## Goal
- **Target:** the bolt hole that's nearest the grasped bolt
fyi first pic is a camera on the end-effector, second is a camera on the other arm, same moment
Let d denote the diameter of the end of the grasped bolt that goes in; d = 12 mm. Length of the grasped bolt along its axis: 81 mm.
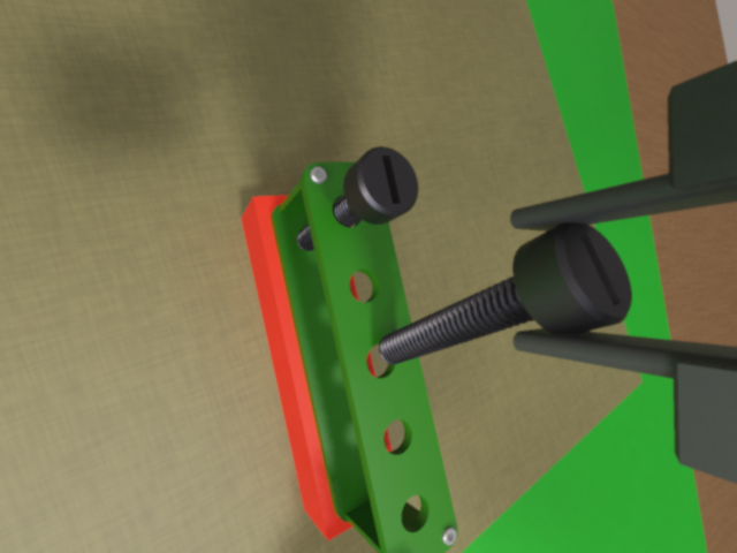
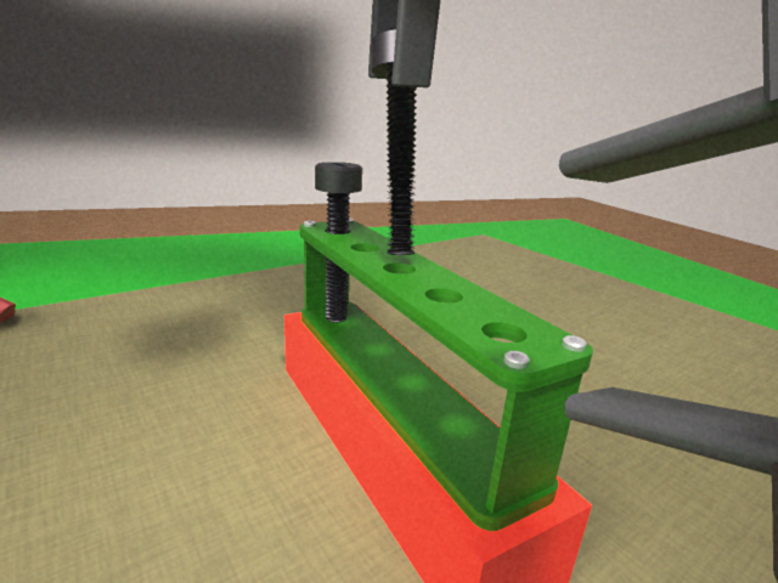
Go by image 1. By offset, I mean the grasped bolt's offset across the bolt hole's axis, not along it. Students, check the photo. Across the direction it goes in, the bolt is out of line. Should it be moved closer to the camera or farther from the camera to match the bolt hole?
Closer
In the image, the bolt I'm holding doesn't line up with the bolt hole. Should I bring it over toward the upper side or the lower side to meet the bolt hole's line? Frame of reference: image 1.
lower
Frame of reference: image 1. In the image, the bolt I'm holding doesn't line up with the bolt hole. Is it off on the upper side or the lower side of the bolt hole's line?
upper
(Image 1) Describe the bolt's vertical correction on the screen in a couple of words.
Move it down
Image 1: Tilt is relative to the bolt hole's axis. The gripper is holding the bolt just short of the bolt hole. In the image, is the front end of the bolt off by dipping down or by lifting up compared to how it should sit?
down
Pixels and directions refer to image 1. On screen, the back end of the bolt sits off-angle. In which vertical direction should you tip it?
Down
